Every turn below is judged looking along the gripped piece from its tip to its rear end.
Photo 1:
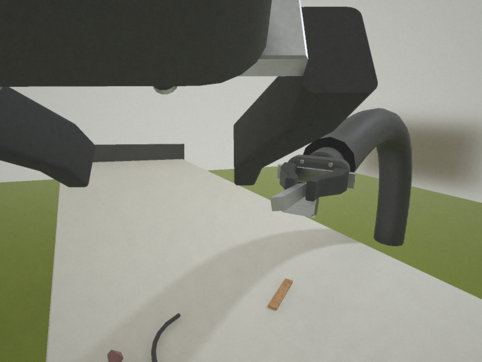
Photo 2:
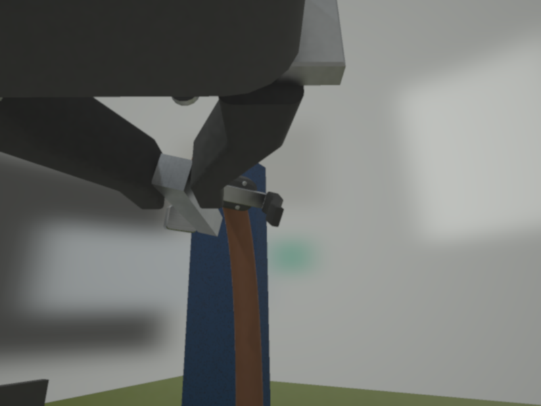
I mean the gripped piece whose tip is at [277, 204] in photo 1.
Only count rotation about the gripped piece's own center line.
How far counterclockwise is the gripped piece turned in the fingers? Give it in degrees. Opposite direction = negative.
14
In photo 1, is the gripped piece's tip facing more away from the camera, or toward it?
toward
